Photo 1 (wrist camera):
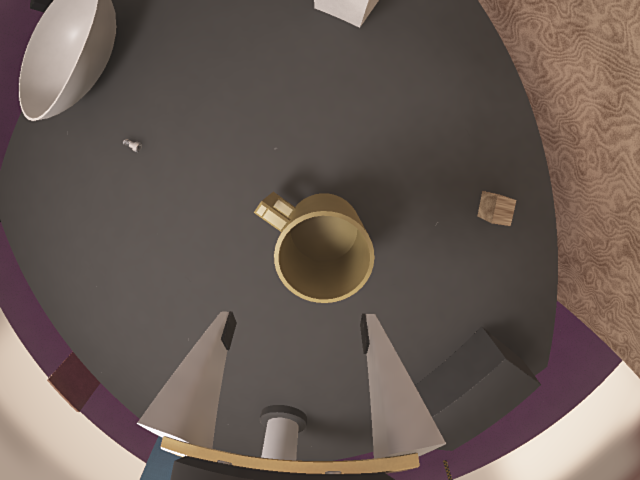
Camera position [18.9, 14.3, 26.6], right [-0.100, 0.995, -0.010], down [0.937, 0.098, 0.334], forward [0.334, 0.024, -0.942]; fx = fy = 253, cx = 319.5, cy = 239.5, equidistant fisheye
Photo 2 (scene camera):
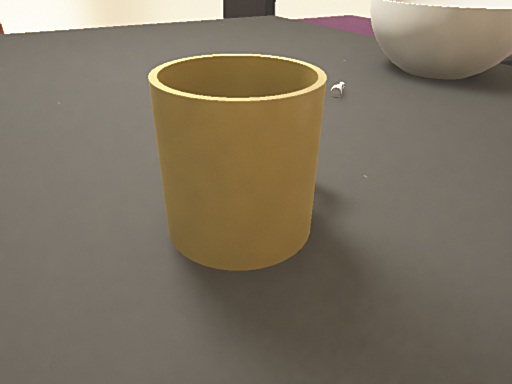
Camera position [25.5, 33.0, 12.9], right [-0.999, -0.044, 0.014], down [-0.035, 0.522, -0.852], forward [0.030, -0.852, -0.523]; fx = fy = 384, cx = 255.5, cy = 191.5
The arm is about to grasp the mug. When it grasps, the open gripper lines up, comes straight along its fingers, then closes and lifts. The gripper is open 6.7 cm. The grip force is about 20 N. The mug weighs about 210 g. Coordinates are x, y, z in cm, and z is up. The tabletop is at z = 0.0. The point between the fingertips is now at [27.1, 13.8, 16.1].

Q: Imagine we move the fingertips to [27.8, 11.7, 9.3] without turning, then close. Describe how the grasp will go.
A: The fingers miss it, and close on air.
